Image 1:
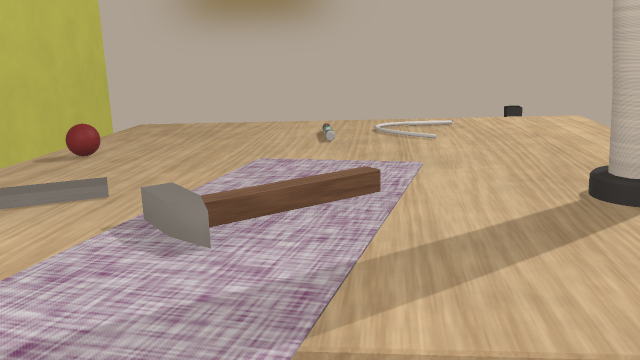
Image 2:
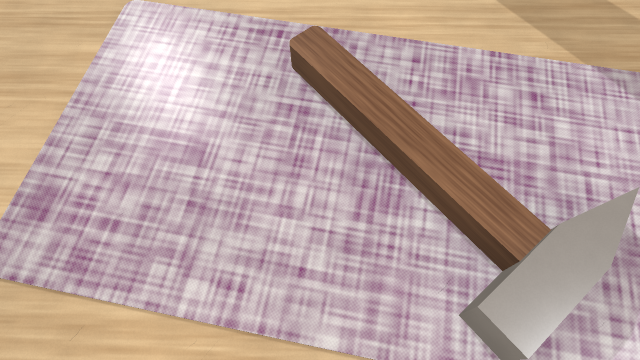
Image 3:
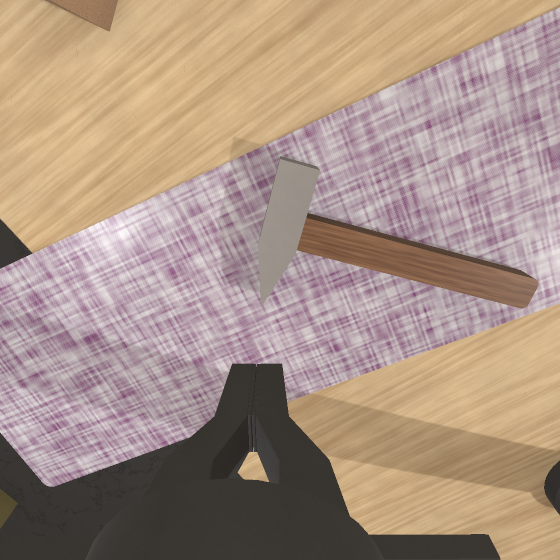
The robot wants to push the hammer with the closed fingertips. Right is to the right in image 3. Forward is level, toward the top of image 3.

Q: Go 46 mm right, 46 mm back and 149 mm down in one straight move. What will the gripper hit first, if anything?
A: Nothing
